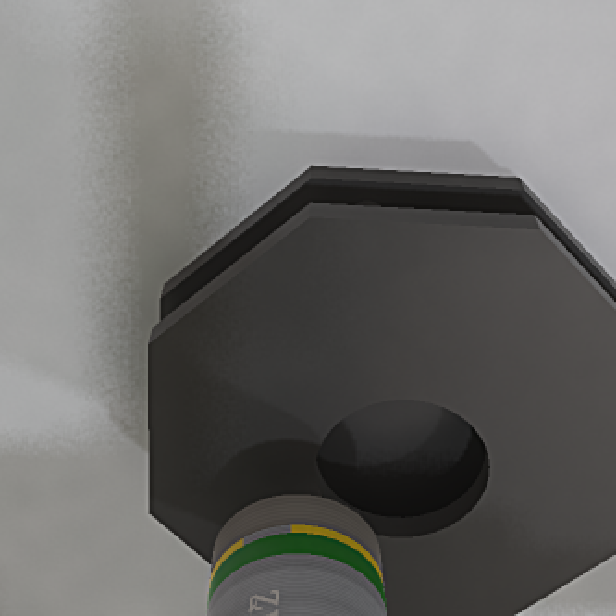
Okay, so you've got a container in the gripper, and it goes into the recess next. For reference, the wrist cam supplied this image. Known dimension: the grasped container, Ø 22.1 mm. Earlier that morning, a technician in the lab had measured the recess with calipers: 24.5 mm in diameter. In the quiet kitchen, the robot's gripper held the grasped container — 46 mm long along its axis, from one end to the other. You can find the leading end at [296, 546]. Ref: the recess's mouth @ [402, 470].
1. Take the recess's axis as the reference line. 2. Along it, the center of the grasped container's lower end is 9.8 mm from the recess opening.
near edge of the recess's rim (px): [401, 399]
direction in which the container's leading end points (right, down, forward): [0.00, -0.36, 0.93]
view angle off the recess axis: 43°
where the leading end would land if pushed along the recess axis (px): [298, 491]
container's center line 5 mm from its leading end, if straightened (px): [295, 578]
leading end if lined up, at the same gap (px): [407, 525]

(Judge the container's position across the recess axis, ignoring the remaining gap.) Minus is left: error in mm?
-14.8 mm

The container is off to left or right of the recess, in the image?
Left

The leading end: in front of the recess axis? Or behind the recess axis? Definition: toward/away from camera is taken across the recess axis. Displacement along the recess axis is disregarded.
behind

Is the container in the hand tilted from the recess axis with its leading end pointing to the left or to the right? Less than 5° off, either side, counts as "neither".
neither
